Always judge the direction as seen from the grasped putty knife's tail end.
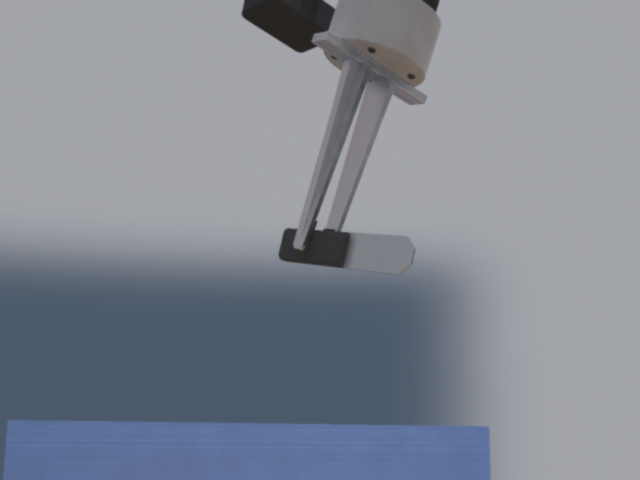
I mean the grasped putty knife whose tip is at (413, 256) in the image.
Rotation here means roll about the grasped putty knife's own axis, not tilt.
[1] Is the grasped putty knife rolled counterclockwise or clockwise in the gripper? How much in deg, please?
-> 7 degrees clockwise
